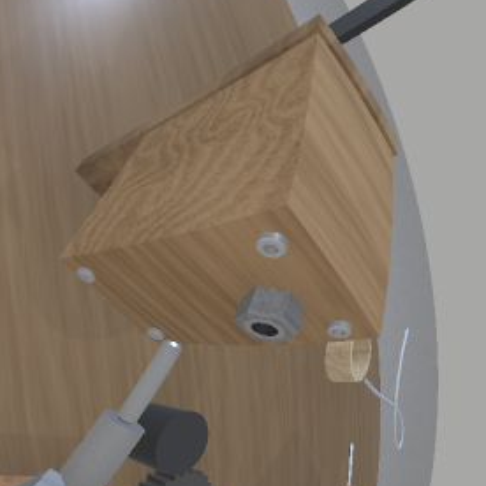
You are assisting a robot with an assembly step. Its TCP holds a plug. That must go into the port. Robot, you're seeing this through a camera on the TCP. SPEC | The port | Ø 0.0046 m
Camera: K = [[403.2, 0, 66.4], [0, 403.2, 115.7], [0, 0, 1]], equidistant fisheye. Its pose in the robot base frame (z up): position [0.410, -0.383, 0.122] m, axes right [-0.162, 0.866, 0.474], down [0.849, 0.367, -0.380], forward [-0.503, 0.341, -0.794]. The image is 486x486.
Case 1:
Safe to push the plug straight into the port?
No. Tilt the plug's rear end 4.5° right and 19.9° towards the camera, pivoting on its tip. Shift the plug 13.6 mm right and 14.2 mm towards the camera. Then slide it straight in.

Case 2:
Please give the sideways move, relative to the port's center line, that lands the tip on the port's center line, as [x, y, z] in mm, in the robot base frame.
[-0.2, -0.4, 19.6]

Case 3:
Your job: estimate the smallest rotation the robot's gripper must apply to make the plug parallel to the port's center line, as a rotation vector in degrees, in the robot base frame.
[-8, -15, -11]

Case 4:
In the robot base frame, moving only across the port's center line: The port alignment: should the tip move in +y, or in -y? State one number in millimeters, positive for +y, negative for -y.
-0.4

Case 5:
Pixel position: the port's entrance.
(264, 329)

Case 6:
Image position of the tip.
(174, 342)

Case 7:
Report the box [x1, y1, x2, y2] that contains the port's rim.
[250, 322, 278, 336]

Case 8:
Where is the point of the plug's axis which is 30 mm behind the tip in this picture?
(90, 467)

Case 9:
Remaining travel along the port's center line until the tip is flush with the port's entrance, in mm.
2.4 mm

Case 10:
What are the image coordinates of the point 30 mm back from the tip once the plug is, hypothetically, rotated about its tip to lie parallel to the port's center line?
(89, 481)
